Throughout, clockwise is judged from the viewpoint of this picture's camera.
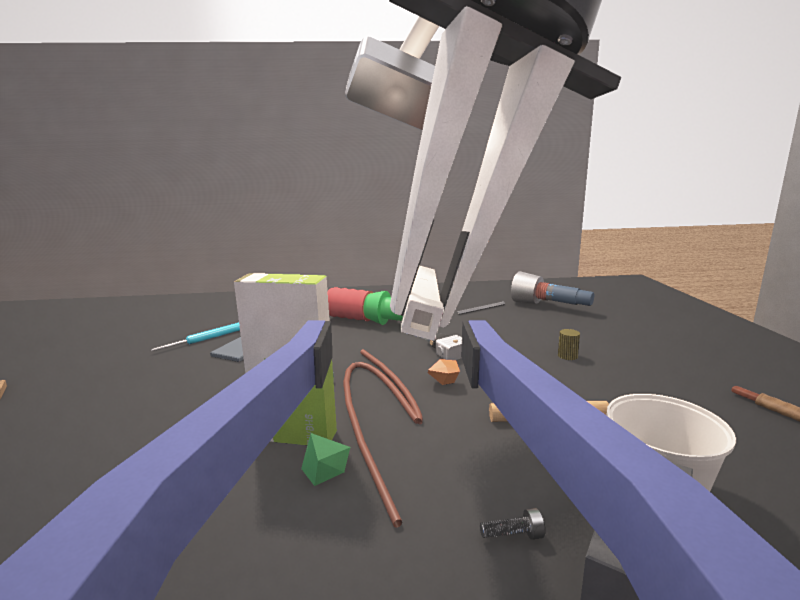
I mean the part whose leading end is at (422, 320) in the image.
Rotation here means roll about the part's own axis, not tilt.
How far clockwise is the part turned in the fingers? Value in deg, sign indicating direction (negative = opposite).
-5
